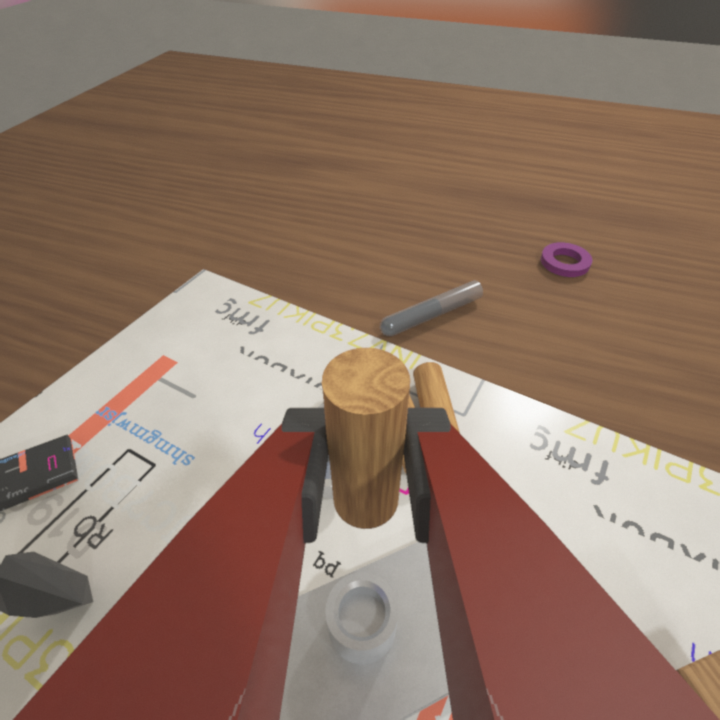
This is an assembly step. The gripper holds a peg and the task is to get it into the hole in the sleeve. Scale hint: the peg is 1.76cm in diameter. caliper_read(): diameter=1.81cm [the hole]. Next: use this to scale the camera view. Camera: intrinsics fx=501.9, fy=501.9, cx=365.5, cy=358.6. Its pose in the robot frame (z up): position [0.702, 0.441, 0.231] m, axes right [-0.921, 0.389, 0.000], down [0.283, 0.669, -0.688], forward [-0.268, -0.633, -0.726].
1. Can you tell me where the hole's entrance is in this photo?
(362, 609)
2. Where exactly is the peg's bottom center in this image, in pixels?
(366, 497)
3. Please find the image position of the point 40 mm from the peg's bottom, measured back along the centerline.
(366, 405)
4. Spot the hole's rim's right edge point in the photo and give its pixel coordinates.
(385, 609)
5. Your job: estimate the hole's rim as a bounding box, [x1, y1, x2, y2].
[338, 584, 385, 635]
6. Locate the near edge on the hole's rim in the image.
(362, 635)
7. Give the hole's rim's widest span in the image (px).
51 px
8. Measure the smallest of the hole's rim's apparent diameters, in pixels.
47 px
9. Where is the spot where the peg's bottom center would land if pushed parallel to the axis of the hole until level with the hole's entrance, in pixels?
(366, 600)
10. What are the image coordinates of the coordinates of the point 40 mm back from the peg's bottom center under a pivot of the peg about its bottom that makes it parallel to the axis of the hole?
(366, 405)
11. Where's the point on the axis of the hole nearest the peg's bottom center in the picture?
(360, 509)
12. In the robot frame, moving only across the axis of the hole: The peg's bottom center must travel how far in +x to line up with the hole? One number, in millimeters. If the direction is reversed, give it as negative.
+2.7
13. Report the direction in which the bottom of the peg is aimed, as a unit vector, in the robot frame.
[0.00, 0.00, -1.00]
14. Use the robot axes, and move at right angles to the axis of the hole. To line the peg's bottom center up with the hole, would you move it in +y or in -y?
+y
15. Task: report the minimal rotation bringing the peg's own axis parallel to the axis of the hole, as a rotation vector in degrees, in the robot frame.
[0, 0, 0]
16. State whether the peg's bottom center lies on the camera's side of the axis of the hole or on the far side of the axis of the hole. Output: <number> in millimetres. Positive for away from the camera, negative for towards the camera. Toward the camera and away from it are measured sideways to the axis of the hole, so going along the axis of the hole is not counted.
+3.3
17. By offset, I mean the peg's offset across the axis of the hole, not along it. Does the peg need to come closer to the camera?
Yes.
